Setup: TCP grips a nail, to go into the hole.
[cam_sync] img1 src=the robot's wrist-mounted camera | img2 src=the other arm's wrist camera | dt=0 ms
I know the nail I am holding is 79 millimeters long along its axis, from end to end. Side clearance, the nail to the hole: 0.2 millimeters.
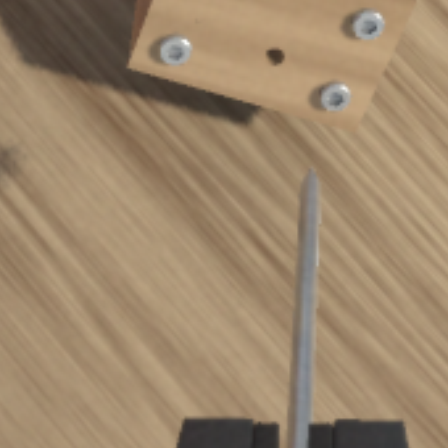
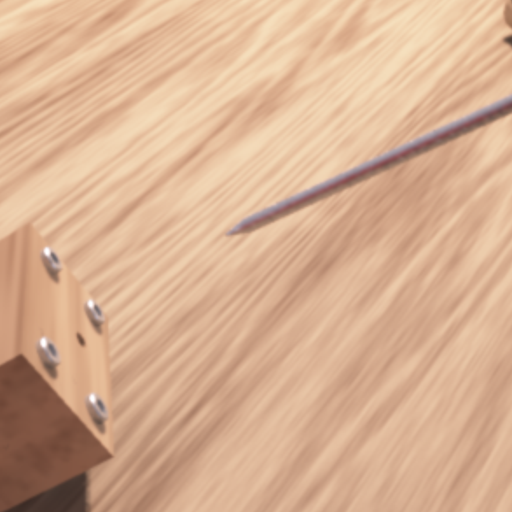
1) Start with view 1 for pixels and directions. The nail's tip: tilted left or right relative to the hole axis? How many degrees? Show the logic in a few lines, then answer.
Tip at [311, 167]
30 mm back along its center line: [303, 344]
If it were straight, that would be at [329, 343]
The difference has a component of 26.0 px left
At about 9.74 px/mm, that's 26.0 / 9.74 = 2.7 mm
Its back end leans asin(2.7 / 30) = 5° that way, so its tip points right
Final answer: 5° right
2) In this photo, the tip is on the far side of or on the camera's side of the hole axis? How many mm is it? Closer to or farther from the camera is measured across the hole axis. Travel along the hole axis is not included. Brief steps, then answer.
View 1: tip at [311, 167], hole at [274, 57]
View 2: tip at [225, 235], hole at [81, 340]
Let g be the gap along the axis, d the offset away from view 1's camera, and s the offset to the right in view 1
s ≈ 3.6 mm
In view 1 it looks 14.0 mm out along the axis: 0.52 g + 0.85 d - 0.02 s = 14.0
In view 2 it looks 27.5 mm out along the axis: 0.94 g + 0.28 d + 0.18 s = 27.5
Solving: g = 28.9 mm, d = -1.1 mm
Final answer: 1.1 mm to the camera's side
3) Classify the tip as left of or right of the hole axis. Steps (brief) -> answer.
Tip at [311, 167], hole at [274, 57]
Gap along the axis ≈ 28.8 mm
Pushed straight in, it lands at [298, 48]
Its miss has a component of 25.0 px right
Scale that way ≈ 6.86 px/mm
Offset = 25.0 / 6.86 = 3.6 mm
Final answer: Right
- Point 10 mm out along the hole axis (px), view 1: [277, 94]
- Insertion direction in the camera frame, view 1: [-0.07, -0.42, 0.90]
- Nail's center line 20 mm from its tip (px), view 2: [346, 179]
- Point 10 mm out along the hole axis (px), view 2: [133, 312]
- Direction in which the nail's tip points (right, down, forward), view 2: [-0.82, 0.41, 0.40]
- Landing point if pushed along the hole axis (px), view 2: [72, 319]
